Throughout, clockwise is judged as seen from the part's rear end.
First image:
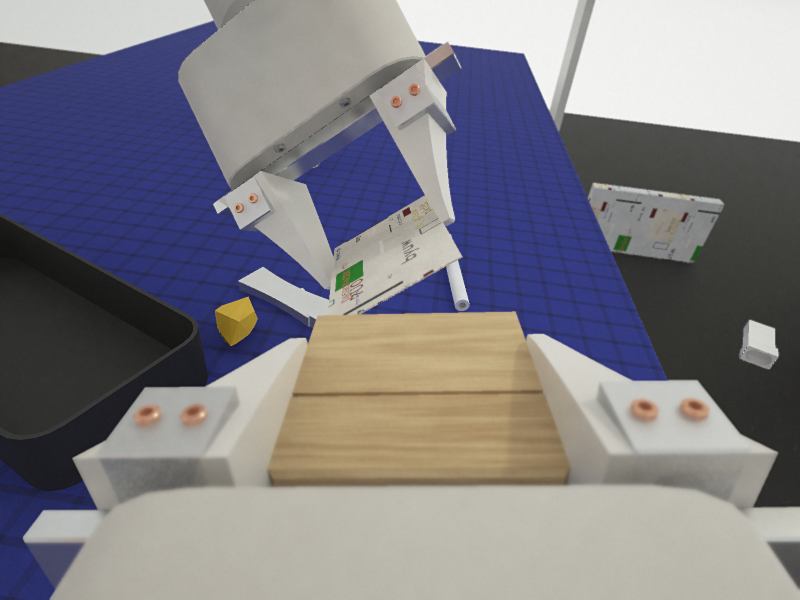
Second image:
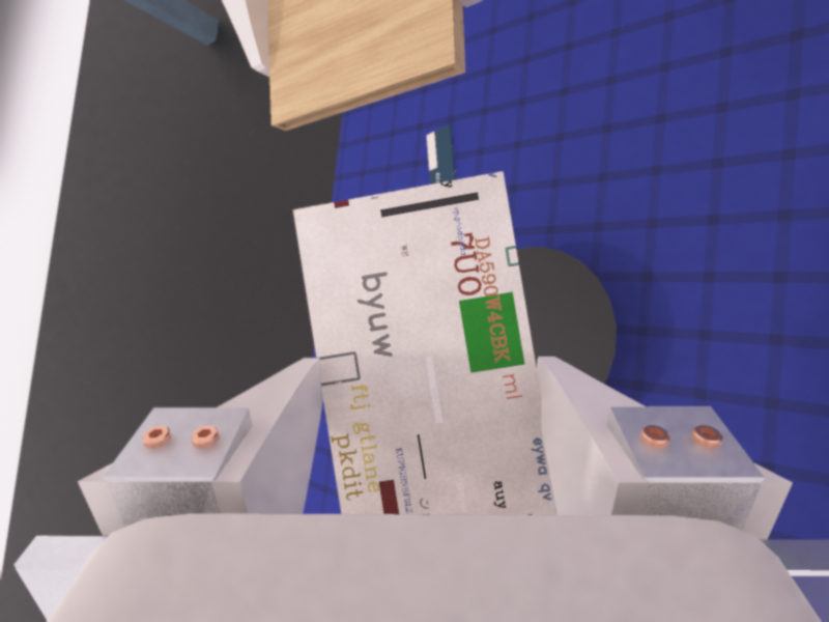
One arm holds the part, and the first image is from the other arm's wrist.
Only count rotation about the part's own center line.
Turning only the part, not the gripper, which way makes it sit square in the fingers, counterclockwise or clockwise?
clockwise

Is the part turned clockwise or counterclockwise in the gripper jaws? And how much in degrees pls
counterclockwise, 3 deg
